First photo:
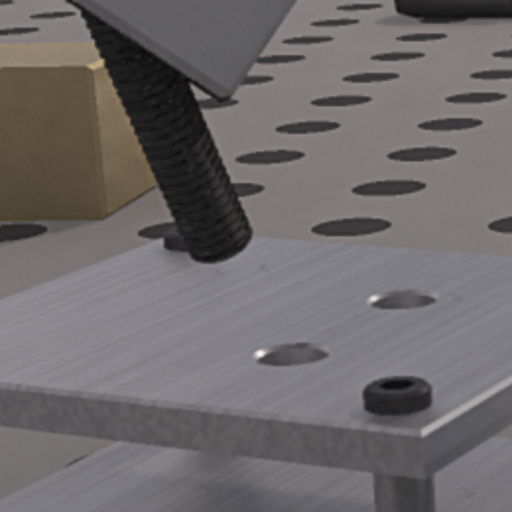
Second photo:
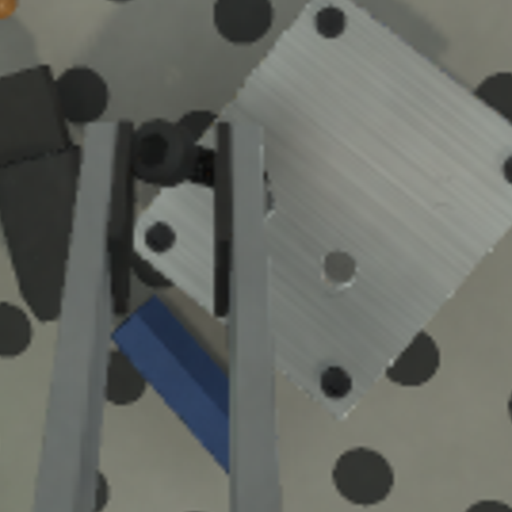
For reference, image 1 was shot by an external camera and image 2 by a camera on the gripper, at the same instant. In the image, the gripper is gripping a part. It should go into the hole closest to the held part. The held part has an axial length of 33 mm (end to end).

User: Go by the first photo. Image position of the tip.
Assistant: [221, 244]
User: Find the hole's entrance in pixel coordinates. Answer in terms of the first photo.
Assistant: [292, 354]
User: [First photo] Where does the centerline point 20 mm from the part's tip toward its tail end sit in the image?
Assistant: [137, 52]
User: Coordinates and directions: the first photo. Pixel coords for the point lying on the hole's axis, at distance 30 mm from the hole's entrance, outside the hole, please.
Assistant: [264, 15]
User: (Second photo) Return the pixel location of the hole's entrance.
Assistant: [256, 202]
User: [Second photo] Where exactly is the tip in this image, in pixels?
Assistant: [254, 182]
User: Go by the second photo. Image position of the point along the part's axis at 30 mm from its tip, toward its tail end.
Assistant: [164, 154]
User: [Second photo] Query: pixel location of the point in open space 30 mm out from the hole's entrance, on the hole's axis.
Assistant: [232, 237]
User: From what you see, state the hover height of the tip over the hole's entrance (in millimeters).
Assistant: 10.3 mm
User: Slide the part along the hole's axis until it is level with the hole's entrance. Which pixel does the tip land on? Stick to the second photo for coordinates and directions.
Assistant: [261, 173]
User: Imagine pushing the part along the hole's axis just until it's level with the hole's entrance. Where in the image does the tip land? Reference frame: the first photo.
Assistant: [231, 357]
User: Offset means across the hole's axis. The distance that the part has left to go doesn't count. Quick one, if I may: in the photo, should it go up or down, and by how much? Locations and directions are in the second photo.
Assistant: Down, 5.2 mm
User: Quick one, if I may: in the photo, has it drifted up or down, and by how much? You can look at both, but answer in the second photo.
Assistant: Up, 5.2 mm
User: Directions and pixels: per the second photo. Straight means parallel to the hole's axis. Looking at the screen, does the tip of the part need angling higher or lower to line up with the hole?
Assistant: Higher
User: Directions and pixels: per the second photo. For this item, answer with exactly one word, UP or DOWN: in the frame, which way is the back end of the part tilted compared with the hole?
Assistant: UP
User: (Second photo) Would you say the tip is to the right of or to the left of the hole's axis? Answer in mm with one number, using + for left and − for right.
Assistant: -0.8
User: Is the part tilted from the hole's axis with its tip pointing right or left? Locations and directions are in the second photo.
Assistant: Right
